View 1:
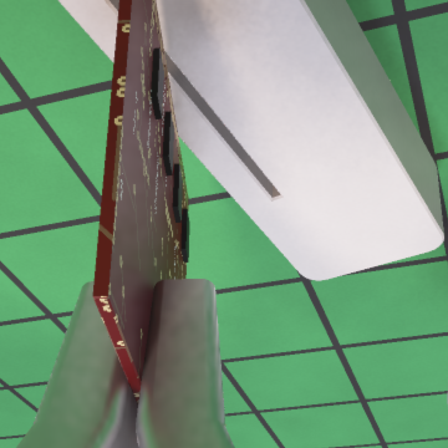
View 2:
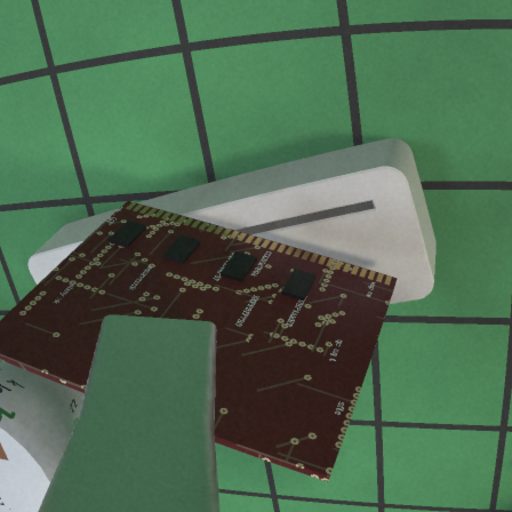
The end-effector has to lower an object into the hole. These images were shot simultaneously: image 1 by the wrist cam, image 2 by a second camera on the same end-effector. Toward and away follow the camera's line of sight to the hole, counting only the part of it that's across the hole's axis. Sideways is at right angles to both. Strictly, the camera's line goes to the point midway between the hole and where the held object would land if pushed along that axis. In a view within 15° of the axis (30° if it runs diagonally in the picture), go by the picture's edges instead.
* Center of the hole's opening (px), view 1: [186, 87]
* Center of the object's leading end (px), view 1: [164, 80]
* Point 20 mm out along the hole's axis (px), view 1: [176, 170]
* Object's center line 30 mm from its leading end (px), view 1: [157, 225]
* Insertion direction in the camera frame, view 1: [0.04, -0.84, 0.54]
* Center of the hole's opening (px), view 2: [237, 234]
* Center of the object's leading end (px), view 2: [256, 238]
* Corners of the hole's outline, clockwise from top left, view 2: [123, 257], [368, 201], [370, 210], [126, 264]
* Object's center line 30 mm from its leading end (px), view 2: [207, 307]
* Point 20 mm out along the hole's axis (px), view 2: [212, 274]
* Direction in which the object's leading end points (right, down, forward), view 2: [0.36, -0.58, 0.73]
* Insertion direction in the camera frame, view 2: [0.28, -0.56, 0.78]
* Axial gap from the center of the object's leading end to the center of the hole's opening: 0.5 cm
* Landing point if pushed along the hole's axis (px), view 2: [261, 230]
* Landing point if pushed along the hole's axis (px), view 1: [167, 62]
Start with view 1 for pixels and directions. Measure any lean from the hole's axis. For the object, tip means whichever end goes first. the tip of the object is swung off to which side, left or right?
left
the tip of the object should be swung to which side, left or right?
right
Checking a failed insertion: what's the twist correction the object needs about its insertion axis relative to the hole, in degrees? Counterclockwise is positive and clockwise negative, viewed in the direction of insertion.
28°
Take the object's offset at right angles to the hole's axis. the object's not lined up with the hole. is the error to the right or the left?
to the left
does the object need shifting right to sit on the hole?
yes
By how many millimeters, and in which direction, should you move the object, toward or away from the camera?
5 mm away from the camera
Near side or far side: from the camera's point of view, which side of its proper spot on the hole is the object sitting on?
Near side
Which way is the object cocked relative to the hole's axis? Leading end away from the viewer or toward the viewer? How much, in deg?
Toward, 4 degrees
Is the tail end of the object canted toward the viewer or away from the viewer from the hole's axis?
Away
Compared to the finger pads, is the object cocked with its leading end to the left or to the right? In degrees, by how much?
0 degrees
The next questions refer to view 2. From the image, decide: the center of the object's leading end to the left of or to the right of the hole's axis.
Right
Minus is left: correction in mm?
-5 mm
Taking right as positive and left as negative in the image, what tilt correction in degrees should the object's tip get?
-3°
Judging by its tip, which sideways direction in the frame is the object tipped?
Right
